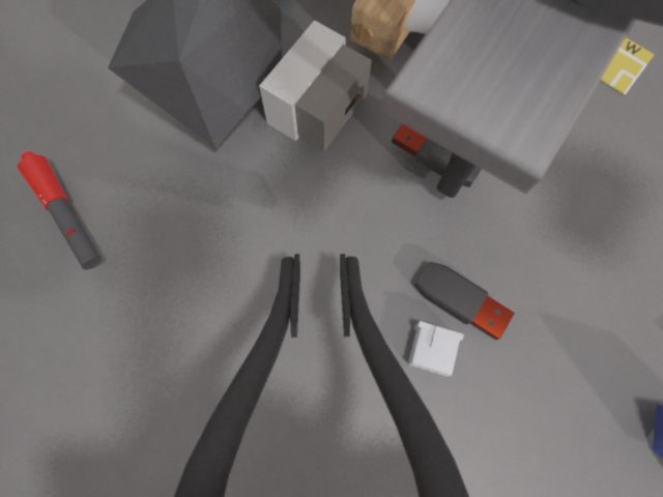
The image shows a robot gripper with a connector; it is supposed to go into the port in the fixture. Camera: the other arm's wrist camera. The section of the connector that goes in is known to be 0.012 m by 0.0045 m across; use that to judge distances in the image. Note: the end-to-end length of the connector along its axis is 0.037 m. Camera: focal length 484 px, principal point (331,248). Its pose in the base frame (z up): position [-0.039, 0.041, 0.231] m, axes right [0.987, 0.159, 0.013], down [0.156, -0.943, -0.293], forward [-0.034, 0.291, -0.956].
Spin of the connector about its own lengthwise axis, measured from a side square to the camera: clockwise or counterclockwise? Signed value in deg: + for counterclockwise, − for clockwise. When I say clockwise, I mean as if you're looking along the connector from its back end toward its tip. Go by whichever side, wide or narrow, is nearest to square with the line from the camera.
-31

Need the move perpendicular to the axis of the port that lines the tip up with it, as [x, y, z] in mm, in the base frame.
[0.0, 0.0, 0.0]

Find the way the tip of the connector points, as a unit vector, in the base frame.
[-0.91, 0.42, 0.00]

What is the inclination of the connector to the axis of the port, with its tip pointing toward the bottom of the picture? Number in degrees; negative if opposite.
0

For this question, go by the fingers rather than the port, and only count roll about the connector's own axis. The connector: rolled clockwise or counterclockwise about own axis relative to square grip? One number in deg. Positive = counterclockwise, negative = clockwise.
-3

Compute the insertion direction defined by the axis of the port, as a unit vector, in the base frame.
[-0.91, 0.42, 0.00]
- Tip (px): (399,129)
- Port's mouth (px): (353,102)
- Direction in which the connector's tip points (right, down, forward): [-0.83, -0.54, 0.15]
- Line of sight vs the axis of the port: 75°
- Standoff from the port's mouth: 22.6 mm
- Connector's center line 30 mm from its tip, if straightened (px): (462,166)
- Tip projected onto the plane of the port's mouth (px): (353,102)
